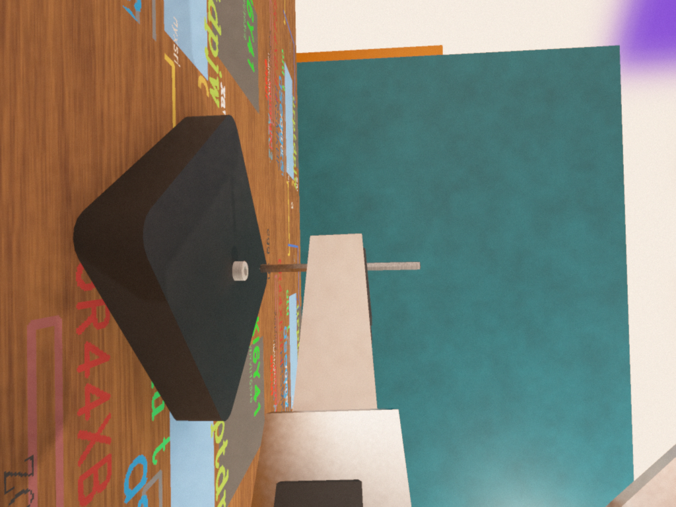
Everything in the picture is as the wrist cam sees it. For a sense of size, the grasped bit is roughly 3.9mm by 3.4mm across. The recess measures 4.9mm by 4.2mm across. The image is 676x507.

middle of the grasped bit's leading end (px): (260, 268)
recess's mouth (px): (245, 270)
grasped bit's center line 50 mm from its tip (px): (368, 266)
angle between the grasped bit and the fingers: 88°
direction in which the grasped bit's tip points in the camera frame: [-1.00, 0.02, 0.06]
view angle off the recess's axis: 73°
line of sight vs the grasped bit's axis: 75°
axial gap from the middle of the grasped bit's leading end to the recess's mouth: 0.65 cm
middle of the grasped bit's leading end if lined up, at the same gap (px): (259, 270)
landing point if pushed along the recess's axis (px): (247, 268)
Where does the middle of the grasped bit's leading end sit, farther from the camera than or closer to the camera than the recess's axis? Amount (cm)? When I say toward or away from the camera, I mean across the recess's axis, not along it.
farther, 0.21 cm
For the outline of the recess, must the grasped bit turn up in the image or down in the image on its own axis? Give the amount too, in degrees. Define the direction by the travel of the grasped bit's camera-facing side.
Unclear from this view: probably between 37° up and 18° down. I'd look again from closer, or from another side.
